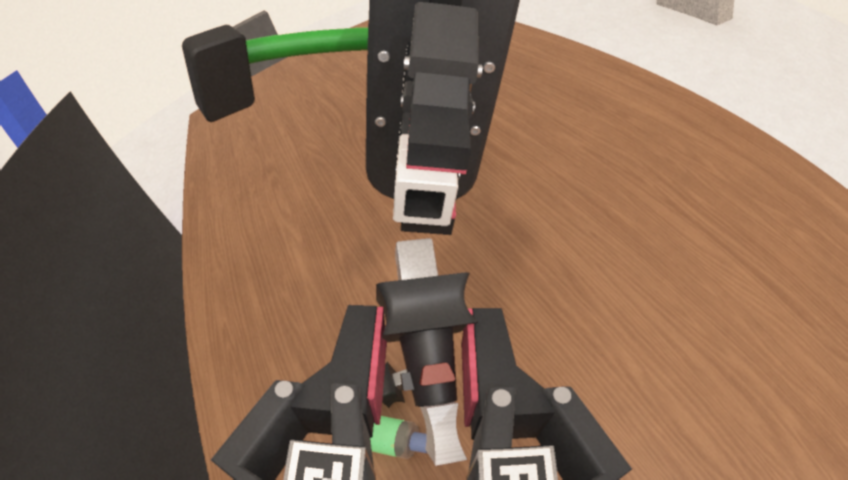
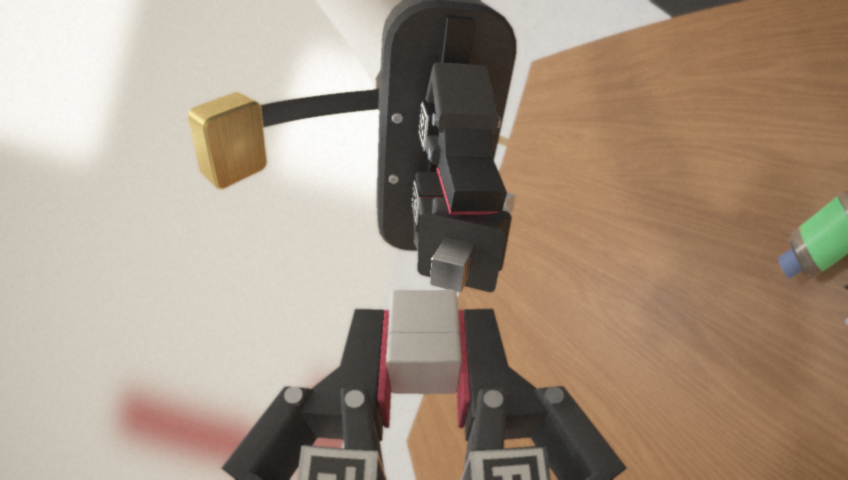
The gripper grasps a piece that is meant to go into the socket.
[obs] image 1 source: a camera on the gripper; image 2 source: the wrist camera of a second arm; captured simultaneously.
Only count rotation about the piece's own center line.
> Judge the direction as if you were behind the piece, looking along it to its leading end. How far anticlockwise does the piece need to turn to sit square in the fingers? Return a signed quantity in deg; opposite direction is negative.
6

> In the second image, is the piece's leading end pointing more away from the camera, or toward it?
Toward
